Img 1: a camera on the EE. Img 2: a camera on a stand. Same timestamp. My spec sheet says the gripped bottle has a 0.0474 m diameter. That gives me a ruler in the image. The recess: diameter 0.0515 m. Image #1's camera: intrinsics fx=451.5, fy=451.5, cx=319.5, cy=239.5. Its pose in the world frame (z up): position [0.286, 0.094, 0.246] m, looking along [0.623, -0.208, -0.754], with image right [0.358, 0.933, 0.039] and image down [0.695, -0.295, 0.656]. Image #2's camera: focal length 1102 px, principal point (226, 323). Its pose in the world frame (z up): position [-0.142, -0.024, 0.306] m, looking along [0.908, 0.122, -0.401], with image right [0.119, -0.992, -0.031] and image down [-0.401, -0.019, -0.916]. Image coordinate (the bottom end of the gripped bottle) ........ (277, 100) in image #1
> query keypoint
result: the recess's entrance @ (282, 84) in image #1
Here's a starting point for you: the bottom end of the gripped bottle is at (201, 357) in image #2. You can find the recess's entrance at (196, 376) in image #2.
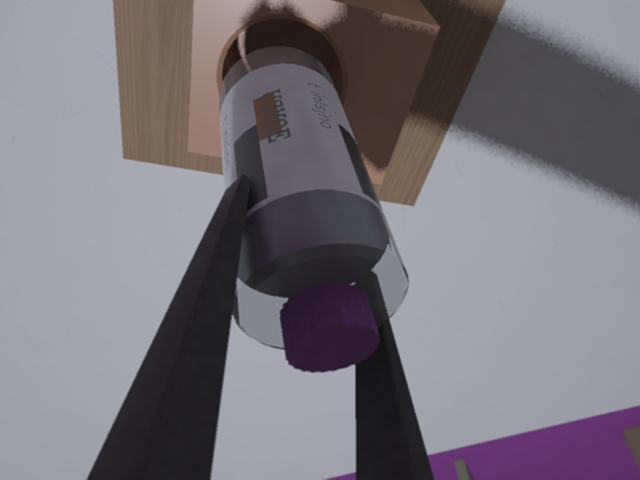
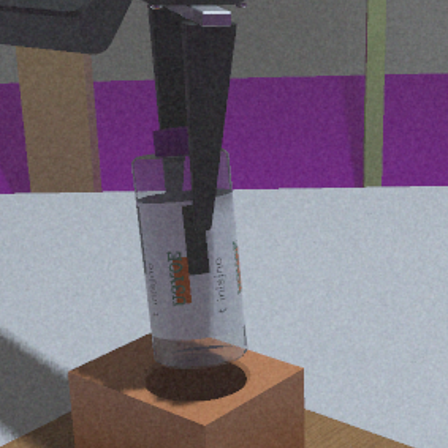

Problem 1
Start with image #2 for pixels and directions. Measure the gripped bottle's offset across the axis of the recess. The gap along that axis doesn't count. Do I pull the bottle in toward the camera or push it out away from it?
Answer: Pull it in toward the camera, 1.2 mm.
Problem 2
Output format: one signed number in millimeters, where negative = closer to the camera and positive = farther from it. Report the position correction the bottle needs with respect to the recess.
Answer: -1.2
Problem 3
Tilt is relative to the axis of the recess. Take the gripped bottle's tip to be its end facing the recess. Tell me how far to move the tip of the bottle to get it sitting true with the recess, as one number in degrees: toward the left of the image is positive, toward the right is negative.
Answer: 3°
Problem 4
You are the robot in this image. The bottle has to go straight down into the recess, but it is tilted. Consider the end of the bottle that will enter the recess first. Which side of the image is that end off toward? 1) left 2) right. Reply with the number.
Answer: 2
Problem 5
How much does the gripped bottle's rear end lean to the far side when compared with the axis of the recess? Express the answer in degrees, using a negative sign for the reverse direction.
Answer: +10
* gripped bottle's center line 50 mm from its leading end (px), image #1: (295, 179)
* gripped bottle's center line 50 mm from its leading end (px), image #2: (191, 260)
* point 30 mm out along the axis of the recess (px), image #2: (193, 322)
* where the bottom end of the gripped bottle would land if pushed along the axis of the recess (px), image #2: (202, 375)
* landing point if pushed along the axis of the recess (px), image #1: (278, 90)
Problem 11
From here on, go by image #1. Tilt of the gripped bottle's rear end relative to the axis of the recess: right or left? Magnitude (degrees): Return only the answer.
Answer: right, 9 degrees
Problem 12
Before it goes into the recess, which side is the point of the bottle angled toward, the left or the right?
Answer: It's angled toward the left.
